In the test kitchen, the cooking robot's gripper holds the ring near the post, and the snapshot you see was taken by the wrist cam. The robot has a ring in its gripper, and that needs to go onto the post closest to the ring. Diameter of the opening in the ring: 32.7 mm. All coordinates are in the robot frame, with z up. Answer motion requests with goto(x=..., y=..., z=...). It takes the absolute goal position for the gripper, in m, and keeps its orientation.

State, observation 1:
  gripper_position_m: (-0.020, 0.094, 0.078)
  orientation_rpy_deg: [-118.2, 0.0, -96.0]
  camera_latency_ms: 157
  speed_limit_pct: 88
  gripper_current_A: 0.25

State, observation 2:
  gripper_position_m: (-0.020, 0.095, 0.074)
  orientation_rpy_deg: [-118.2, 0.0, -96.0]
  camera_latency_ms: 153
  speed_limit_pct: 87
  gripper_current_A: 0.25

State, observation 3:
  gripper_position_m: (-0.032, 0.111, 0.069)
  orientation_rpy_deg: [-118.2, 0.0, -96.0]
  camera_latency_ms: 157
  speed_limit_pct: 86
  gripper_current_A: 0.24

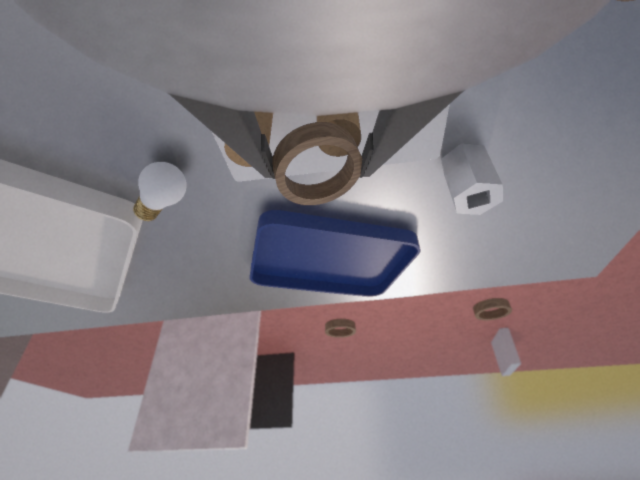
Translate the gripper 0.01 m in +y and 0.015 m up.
goto(x=-0.032, y=0.121, z=0.084)
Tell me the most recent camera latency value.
157 ms
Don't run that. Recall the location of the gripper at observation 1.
(-0.020, 0.094, 0.078)
